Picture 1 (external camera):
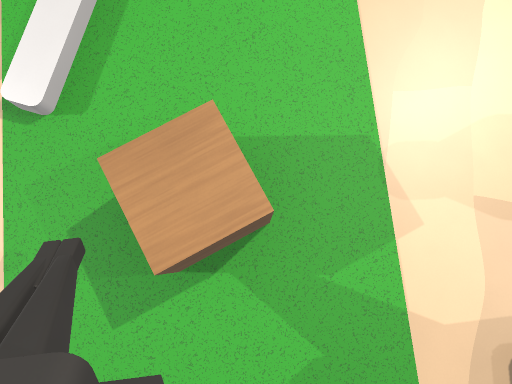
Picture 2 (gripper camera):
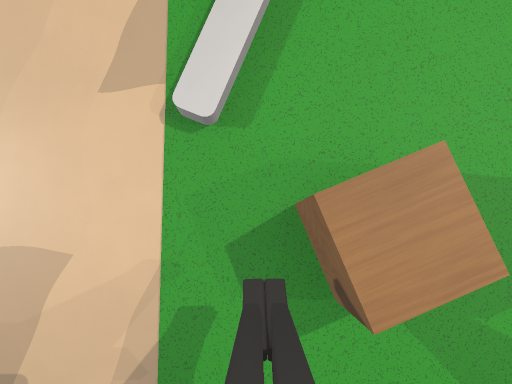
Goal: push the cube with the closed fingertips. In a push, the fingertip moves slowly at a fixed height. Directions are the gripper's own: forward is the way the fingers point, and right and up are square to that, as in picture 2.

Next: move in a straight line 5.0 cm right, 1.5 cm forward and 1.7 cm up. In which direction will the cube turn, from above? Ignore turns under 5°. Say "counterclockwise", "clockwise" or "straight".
clockwise

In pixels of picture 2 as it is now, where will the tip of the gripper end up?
(384, 225)

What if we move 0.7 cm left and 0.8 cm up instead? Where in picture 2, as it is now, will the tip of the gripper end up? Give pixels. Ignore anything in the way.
(245, 271)

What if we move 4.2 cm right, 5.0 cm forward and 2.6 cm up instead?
(346, 164)

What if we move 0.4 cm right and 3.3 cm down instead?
(271, 332)
